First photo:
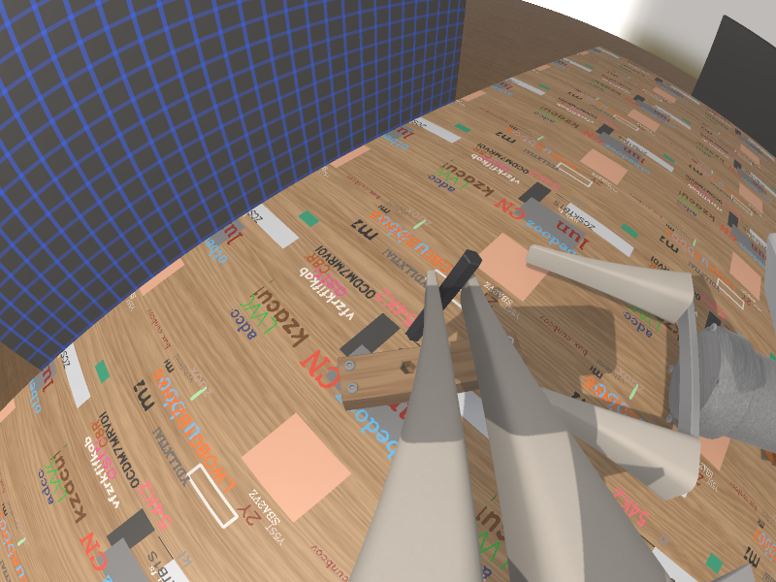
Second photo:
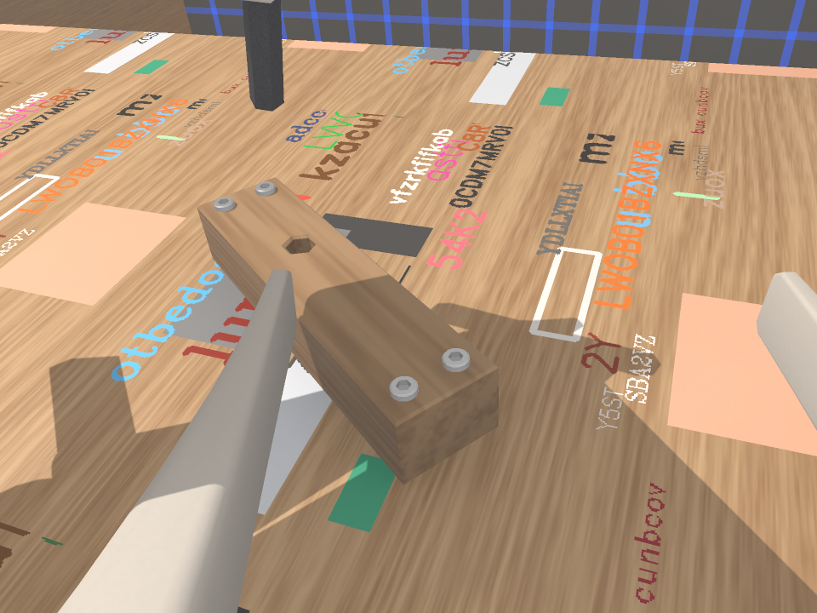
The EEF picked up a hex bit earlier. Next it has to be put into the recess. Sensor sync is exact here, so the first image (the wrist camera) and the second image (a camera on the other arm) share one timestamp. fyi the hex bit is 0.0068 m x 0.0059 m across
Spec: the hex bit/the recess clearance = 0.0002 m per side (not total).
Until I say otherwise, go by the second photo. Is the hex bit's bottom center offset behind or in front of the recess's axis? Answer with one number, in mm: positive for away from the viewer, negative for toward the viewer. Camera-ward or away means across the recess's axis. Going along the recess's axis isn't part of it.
-0.2
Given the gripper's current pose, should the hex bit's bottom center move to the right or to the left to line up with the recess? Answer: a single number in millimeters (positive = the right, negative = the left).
0.6
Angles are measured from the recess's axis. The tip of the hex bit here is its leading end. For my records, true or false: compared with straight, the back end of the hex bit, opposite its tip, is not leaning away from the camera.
True
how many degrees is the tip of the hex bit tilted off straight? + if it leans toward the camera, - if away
-18.0°
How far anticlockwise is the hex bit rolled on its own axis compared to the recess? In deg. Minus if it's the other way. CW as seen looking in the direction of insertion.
-9.1
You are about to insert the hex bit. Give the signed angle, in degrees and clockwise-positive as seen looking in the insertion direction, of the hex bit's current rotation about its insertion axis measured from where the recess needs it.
+9.1°
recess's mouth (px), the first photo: (408, 366)
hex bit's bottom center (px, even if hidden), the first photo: (413, 334)
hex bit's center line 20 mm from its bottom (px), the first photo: (434, 307)
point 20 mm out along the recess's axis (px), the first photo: (410, 349)
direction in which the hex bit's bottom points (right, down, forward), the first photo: [-0.32, 0.57, 0.75]
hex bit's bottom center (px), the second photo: (267, 101)
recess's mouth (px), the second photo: (300, 243)
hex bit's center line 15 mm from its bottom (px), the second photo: (263, 35)
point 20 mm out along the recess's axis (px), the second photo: (283, 166)
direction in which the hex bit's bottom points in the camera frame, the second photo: [-0.12, 0.56, 0.82]
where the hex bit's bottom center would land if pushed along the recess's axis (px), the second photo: (297, 244)
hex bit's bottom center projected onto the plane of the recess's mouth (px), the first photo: (408, 367)
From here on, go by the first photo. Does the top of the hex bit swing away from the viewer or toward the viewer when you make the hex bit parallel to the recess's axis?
toward
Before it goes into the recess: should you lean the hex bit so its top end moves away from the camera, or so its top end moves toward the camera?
toward
